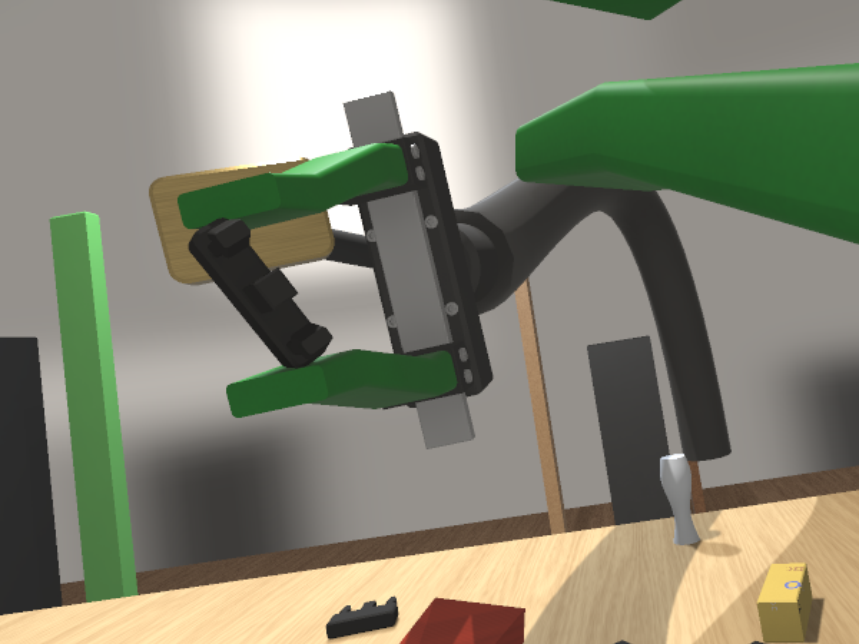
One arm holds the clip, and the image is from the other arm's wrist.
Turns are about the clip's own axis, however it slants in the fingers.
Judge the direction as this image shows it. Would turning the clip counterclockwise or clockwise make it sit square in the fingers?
Clockwise
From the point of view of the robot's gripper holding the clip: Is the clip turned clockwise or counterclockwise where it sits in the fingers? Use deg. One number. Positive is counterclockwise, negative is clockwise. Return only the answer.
-23.2
